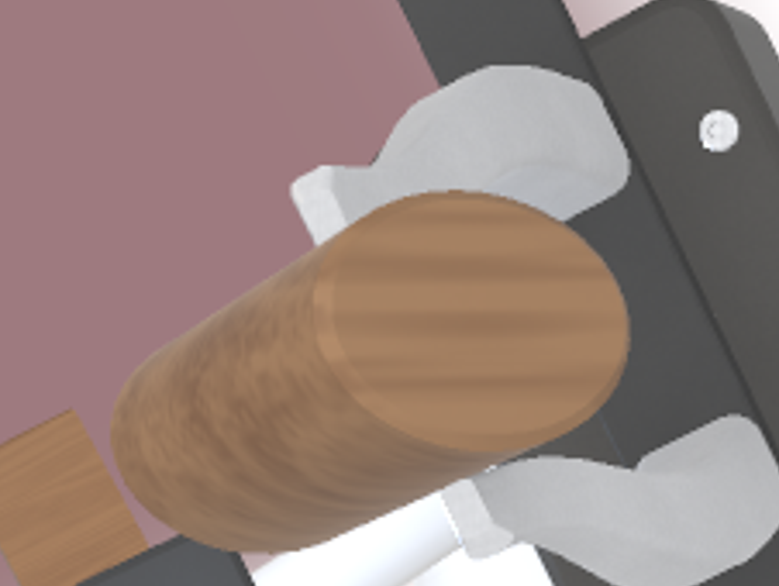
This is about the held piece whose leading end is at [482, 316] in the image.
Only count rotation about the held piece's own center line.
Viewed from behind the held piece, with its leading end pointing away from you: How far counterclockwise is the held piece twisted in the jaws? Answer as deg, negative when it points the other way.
19
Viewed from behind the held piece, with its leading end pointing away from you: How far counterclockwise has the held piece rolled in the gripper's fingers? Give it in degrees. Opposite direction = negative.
19
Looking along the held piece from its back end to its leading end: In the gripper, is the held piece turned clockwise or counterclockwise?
counterclockwise
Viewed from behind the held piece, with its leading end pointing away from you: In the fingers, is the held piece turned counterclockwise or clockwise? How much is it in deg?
counterclockwise, 19 deg
